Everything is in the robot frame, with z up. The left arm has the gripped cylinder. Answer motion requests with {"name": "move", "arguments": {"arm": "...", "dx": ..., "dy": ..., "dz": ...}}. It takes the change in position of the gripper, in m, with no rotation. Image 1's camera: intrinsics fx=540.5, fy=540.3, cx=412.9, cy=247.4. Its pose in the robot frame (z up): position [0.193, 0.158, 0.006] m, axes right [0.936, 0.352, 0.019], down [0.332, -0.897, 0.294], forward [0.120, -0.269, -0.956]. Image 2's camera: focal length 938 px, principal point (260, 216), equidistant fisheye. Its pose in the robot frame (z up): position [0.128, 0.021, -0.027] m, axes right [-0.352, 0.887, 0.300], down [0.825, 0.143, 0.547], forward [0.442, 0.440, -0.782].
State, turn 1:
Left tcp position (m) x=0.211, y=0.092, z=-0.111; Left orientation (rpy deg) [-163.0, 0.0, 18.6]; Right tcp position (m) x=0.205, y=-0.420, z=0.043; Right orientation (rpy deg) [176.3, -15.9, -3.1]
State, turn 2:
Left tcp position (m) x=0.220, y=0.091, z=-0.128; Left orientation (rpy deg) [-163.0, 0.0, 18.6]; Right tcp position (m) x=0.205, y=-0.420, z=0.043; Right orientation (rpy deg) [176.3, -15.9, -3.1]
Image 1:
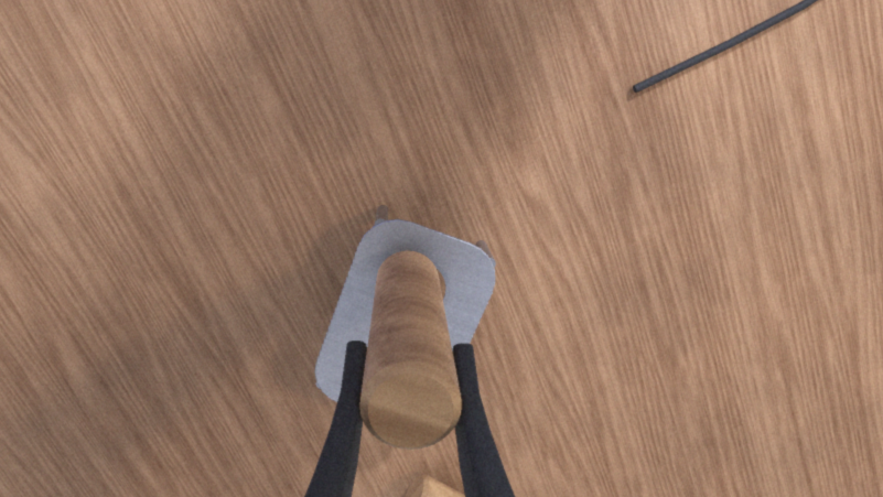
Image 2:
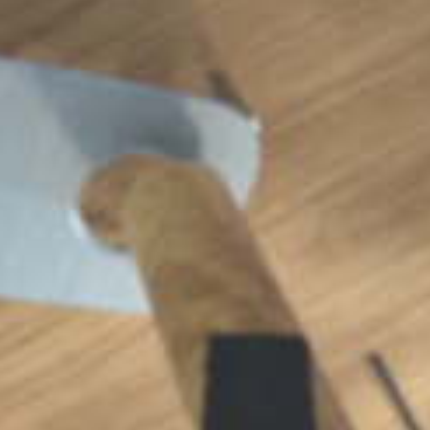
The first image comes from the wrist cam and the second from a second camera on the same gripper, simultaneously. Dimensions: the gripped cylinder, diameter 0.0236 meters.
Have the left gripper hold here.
{"name": "move", "arguments": {"arm": "left", "dx": 0.000, "dy": 0.000, "dz": 0.000}}
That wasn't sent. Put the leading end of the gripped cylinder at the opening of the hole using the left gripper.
{"name": "move", "arguments": {"arm": "left", "dx": 0.006, "dy": -0.006, "dz": -0.007}}
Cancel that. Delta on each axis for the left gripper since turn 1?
x=0.009, y=-0.001, z=-0.017
